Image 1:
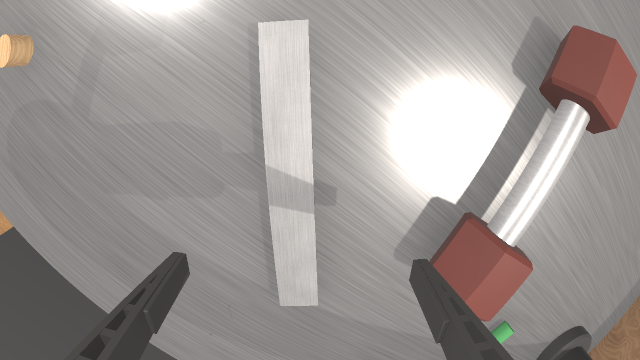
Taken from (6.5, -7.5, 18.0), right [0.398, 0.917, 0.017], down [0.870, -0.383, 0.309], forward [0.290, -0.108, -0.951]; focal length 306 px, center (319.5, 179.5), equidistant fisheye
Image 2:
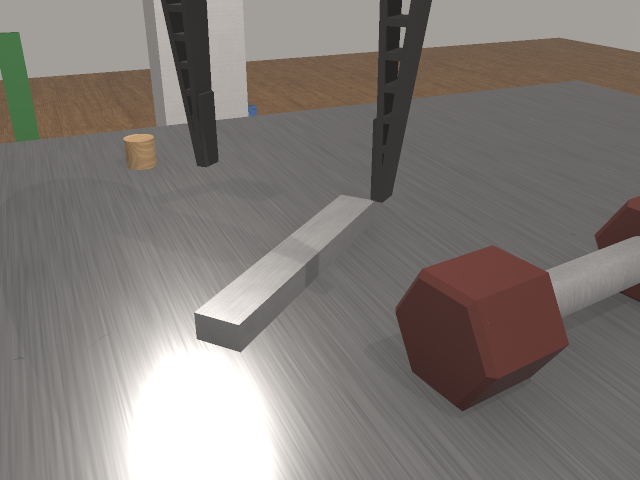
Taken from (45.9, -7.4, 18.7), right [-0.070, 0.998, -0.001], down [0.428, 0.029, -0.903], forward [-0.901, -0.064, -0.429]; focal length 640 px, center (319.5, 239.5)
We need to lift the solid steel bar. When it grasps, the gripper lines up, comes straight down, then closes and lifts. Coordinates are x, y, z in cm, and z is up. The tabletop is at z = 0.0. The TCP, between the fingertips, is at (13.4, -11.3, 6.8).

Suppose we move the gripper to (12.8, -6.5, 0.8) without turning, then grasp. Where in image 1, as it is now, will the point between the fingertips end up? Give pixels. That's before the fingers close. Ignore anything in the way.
(372, 176)

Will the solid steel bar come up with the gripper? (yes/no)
no
